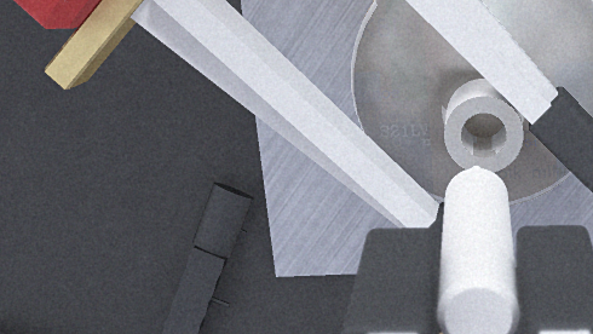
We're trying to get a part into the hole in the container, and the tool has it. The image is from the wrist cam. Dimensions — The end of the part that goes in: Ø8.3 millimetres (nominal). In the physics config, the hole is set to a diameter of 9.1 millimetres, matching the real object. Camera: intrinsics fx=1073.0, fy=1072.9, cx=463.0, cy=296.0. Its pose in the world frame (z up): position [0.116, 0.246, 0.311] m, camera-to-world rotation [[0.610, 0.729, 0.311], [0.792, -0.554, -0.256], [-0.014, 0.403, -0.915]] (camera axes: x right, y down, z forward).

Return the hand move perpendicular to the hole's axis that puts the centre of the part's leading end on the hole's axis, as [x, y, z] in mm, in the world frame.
[0.8, 1.2, 0.0]
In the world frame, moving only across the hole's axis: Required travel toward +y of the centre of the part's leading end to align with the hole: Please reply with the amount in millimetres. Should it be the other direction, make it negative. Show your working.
Move to the right ≈ 1.4 mm, along [0.60, 0.80, 0.00]
Move further from the camera ≈ -0.1 mm, along [0.80, -0.60, 0.00]
y: 1.4 × 0.8 + -0.1 × -0.6 = 1.2 mm
So: 1.2
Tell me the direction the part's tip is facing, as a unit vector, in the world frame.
[0.00, -0.01, -1.00]
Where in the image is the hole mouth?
(483, 135)
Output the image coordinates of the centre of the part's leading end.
(476, 170)
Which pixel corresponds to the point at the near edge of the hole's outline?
(483, 113)
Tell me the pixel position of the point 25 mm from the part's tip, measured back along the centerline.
(476, 216)
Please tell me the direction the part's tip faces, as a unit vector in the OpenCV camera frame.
[0.01, -0.40, 0.92]
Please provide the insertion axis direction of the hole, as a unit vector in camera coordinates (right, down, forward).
[0.01, -0.40, 0.92]
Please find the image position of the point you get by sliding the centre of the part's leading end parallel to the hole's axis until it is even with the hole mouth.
(476, 136)
